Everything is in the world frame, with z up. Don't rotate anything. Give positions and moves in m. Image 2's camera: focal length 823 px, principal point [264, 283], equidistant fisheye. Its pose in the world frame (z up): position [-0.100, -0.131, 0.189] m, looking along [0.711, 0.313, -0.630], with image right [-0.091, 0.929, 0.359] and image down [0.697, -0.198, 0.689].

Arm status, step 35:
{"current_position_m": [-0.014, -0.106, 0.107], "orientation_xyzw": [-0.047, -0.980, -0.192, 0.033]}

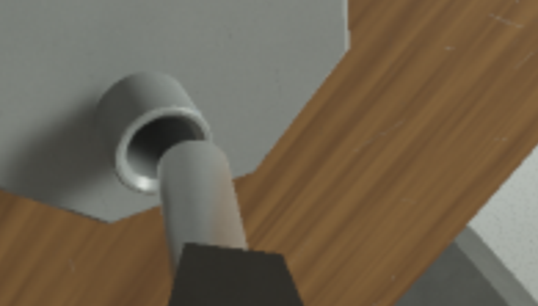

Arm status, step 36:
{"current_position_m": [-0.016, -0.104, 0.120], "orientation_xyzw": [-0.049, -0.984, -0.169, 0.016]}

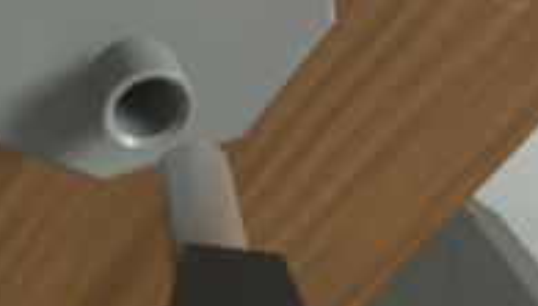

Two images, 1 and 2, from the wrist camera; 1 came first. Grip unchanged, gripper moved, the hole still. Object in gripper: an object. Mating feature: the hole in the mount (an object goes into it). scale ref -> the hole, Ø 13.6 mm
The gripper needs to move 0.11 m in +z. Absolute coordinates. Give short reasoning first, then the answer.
Now at [-0.016, -0.104, 0.120]
Move by [0.000, 0.000, 0.110]
x: -0.016 + 0.000 = -0.016
y: -0.104 + 0.000 = -0.104
z: 0.120 + 0.110 = 0.230
Final answer: [-0.016, -0.104, 0.230]
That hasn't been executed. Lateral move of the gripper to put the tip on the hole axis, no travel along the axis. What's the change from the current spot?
[0.004, -0.001, 0.000]
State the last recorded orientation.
[-0.049, -0.984, -0.169, 0.016]
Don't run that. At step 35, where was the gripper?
[-0.014, -0.106, 0.107]
